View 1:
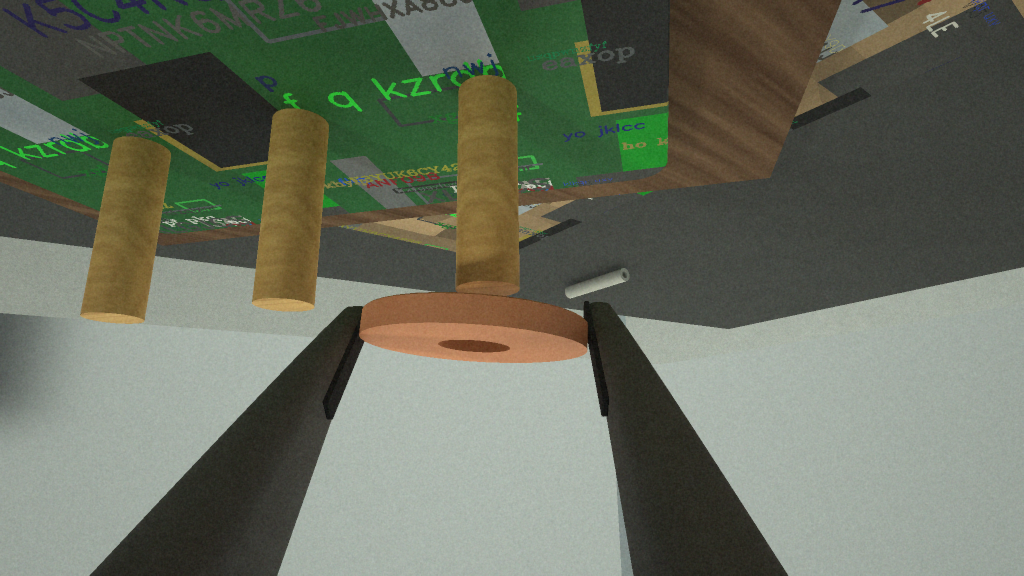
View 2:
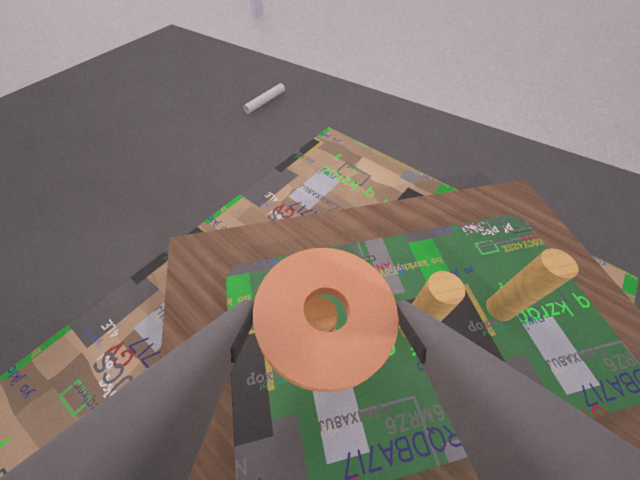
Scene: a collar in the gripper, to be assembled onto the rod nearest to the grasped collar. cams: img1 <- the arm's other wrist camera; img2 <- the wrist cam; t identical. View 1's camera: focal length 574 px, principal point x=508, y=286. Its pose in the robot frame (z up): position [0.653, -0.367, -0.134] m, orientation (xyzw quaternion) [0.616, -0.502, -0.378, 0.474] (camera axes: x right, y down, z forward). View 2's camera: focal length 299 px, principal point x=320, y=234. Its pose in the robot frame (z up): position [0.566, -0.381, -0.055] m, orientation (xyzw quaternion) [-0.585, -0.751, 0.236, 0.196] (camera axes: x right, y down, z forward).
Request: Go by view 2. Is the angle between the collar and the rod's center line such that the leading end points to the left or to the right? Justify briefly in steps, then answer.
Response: Leading end at x=325, y=314
10 mm back along its center line: x=327, y=304
If it were straight, that would be at x=326, y=304
The difference has a component of 2.0 px to the right
At about 2.94 px/mm, that's 2.0 / 2.94 = 0.7 mm
Its rear end leans asin(0.7 / 10) = 4° that way, so its leading end points to the left
Answer: left
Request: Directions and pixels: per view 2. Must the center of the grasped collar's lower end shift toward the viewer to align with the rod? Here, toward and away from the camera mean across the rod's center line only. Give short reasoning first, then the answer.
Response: View 2: leading end at x=325, y=314, rod at x=318, y=314
View 1: leading end at x=476, y=320, rod at x=487, y=289
Let g be the gap along the axis, d the offset away from view 2's camera, and s the offset to the right in view 2
s ≈ 2.6 mm
In view 2 it looks 0.0 mm out along the axis: 0.35 g + 0.93 d - 0.03 s = 0.0
In view 1 it looks 7.1 mm out along the axis: 0.97 g + 0.26 d = 7.1
Solving: g = 8.1 mm, d = -3.0 mm
Answer: no
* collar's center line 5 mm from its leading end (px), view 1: x=474, y=342
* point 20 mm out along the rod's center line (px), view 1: x=487, y=373
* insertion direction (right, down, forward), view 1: [-0.01, -0.96, 0.26]
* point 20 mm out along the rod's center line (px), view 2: x=318, y=293
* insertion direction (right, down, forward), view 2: [-0.02, 0.58, 0.81]
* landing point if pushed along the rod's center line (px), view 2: x=324, y=322
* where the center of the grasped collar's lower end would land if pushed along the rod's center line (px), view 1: x=476, y=286
